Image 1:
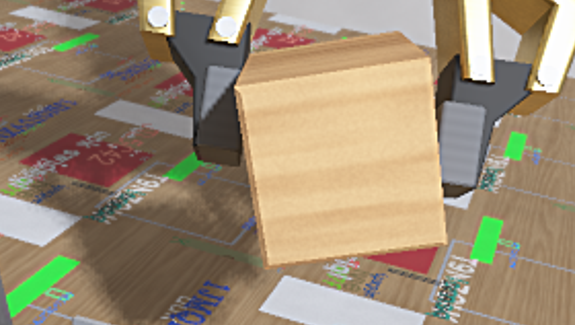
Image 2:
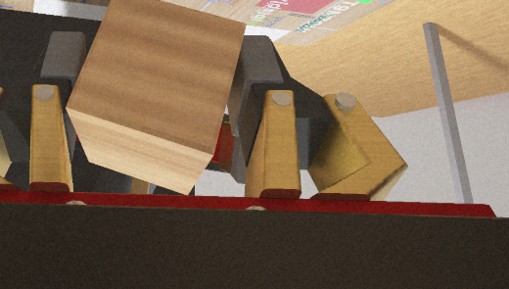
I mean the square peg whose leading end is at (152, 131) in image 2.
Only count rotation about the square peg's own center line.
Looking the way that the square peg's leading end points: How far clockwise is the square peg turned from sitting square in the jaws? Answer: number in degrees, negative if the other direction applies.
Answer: 17
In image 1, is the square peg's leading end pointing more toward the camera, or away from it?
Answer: toward
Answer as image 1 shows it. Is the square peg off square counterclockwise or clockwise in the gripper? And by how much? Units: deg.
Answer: counterclockwise, 17 deg
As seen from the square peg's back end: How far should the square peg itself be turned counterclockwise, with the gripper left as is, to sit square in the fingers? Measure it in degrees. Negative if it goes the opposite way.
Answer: 17
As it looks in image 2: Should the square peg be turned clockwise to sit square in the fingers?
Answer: no
